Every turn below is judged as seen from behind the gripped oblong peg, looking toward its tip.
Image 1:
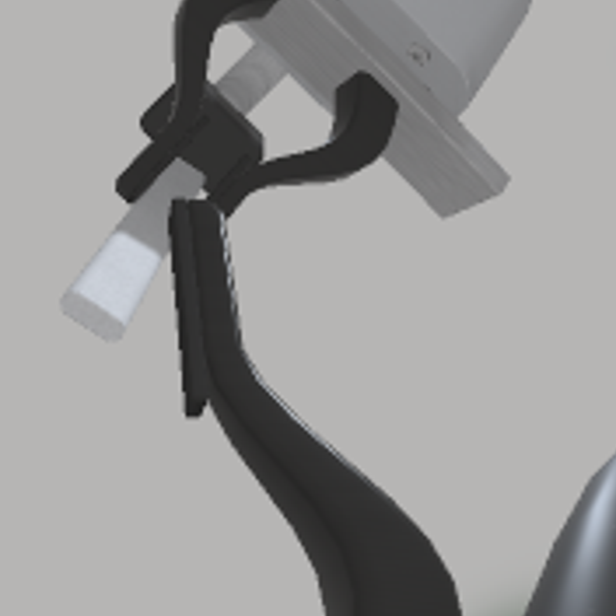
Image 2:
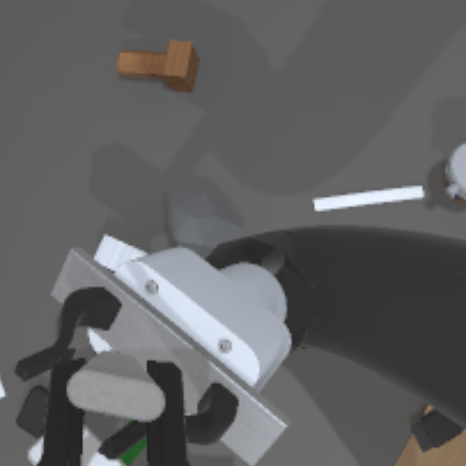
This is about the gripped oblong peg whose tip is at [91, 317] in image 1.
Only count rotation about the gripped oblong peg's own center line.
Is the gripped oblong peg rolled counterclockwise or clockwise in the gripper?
clockwise
